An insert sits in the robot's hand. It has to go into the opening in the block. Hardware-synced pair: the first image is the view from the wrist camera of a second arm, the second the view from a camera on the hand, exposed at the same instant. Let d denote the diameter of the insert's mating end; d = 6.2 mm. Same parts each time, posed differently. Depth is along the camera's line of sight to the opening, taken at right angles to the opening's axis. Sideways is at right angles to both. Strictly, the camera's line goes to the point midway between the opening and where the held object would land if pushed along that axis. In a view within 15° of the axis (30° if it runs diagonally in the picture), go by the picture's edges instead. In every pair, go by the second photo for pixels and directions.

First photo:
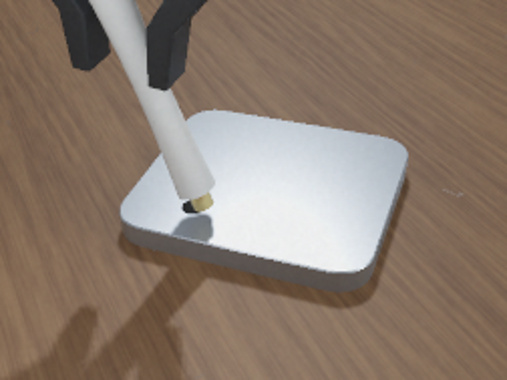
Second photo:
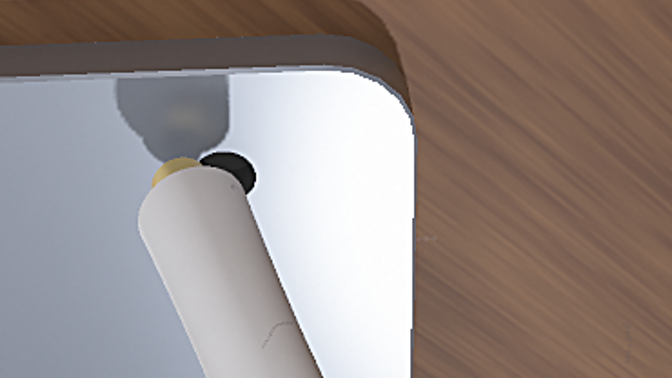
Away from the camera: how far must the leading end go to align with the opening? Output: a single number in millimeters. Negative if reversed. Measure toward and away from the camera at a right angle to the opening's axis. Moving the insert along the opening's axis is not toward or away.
1
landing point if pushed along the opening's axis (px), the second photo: [181, 163]
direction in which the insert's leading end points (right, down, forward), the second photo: [-0.38, -0.47, 0.80]

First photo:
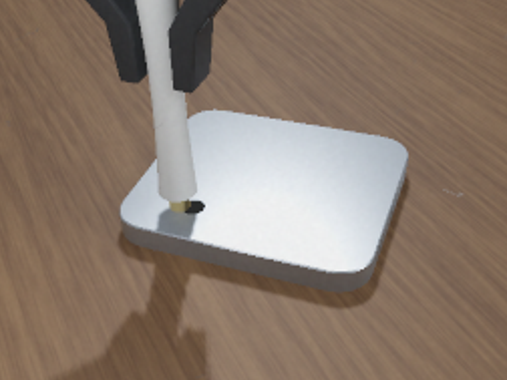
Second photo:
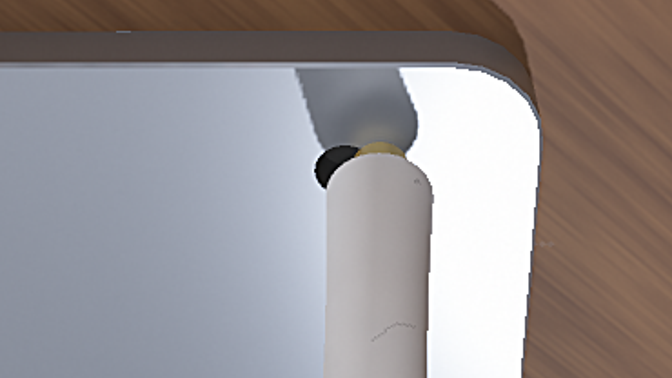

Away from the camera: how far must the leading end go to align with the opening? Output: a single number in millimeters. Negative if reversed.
1
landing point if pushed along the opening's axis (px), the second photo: [380, 162]
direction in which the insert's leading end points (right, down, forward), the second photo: [0.03, -0.51, 0.86]

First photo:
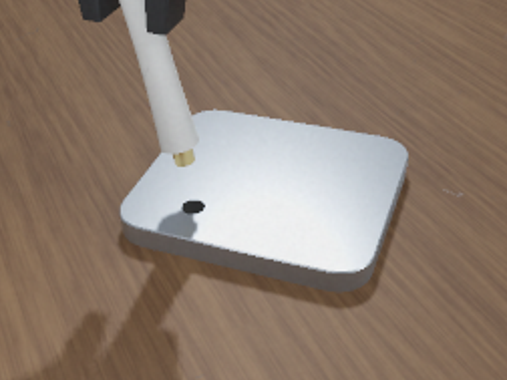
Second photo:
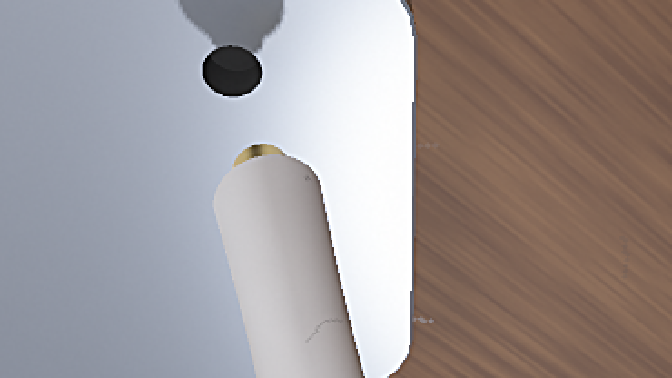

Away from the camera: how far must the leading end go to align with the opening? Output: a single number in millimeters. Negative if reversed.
-4
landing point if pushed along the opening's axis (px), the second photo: [266, 106]
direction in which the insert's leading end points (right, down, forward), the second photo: [-0.22, -0.51, 0.83]

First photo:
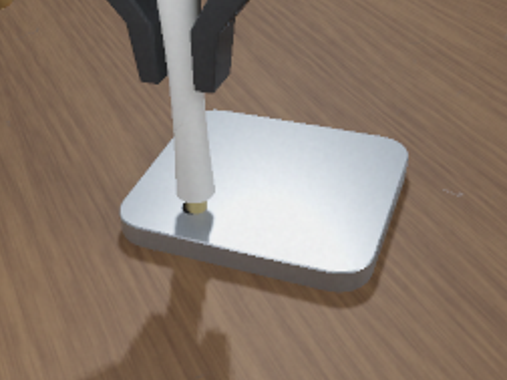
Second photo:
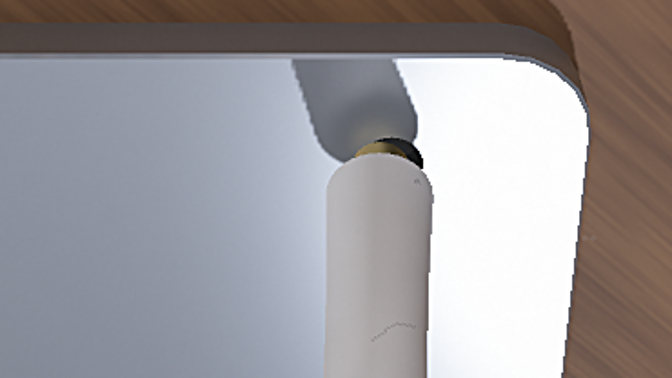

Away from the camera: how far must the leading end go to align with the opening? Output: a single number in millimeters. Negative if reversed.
0
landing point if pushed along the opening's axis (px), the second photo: [380, 162]
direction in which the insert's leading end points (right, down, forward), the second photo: [0.03, -0.51, 0.86]

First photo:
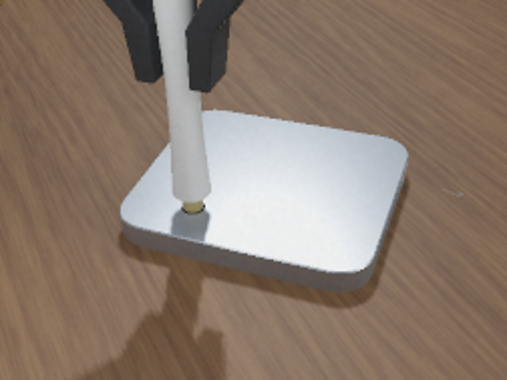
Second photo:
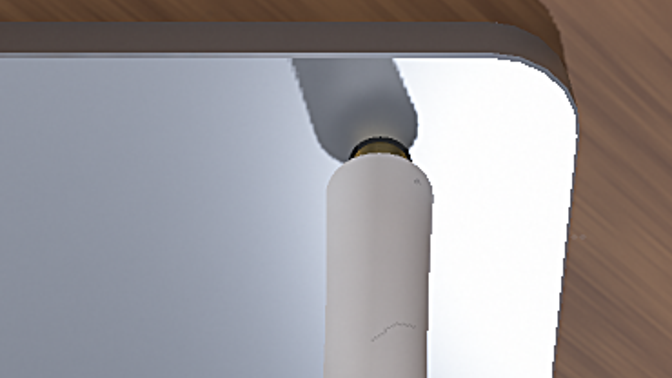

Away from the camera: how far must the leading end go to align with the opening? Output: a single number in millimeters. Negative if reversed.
0
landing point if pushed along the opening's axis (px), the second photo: [380, 162]
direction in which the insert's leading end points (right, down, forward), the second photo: [0.03, -0.51, 0.86]

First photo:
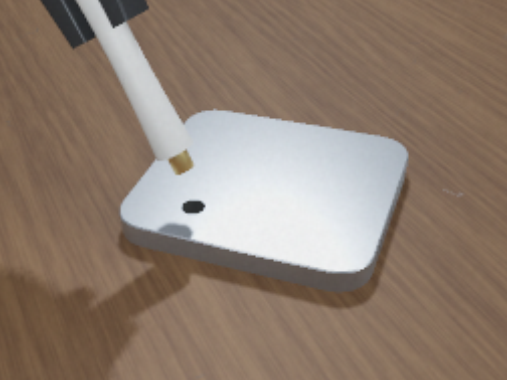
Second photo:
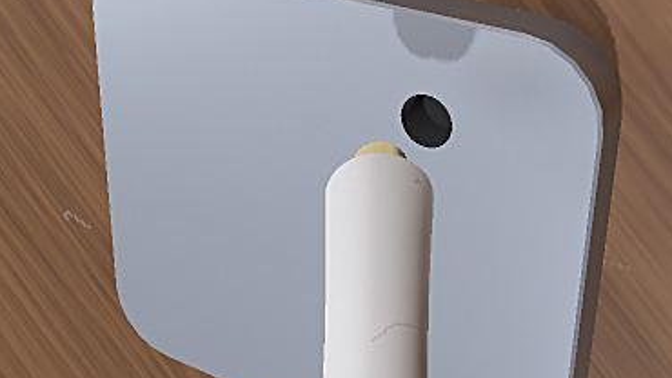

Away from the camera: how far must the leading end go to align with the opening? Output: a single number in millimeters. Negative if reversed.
1
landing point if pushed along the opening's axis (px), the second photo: [435, 119]
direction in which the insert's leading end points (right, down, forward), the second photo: [0.03, -0.51, 0.86]
